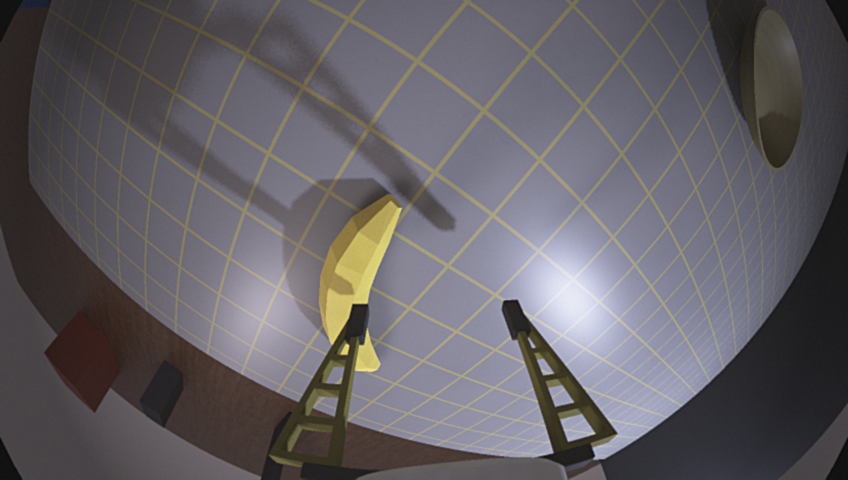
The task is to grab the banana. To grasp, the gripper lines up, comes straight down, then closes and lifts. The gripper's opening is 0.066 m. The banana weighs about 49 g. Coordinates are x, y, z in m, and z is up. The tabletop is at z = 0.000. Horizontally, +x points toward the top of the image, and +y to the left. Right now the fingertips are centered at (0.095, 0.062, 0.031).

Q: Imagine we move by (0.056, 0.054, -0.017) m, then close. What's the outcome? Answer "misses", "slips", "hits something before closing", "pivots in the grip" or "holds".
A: misses
